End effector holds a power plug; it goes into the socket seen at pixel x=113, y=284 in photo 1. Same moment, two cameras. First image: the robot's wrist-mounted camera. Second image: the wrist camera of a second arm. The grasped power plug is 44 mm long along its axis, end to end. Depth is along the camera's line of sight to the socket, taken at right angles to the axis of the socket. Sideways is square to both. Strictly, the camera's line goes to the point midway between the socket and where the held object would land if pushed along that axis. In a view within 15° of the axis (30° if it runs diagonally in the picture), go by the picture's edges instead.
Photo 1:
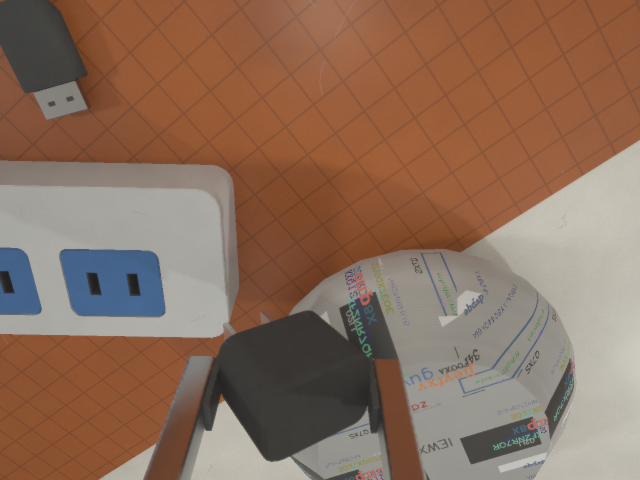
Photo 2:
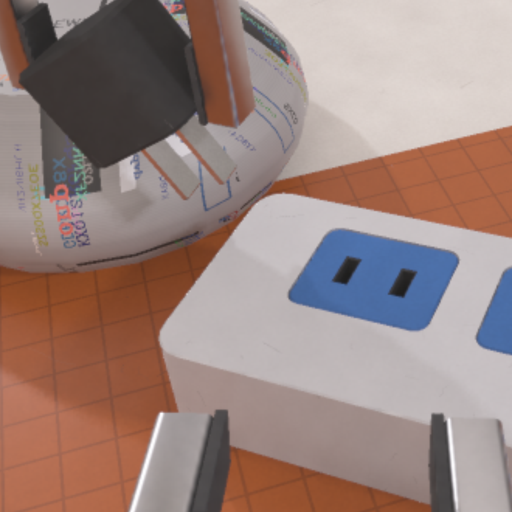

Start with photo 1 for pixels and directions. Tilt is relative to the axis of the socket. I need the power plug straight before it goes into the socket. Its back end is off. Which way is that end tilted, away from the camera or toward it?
Toward the camera.
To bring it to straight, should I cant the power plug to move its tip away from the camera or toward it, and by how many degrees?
Tip toward the camera, 18°
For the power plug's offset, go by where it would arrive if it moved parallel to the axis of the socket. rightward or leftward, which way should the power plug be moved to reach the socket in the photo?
leftward
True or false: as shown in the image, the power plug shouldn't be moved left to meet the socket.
False
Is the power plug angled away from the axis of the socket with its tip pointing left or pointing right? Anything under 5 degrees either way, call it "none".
Left
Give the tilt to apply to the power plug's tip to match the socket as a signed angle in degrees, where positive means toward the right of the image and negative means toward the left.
+28°
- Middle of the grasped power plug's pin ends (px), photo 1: (244, 324)
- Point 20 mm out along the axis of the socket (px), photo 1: (86, 320)
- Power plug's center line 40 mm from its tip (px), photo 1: (312, 399)
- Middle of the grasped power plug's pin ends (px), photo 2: (211, 184)
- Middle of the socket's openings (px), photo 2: (374, 276)
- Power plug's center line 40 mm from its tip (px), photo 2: (92, 45)
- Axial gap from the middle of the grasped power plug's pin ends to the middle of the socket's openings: 8.4 mm
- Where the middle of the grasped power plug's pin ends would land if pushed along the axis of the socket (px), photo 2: (216, 212)
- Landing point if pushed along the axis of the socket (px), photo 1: (247, 309)
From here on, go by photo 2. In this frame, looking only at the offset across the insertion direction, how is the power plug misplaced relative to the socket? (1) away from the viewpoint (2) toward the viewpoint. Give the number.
1
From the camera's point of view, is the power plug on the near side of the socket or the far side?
The far side.
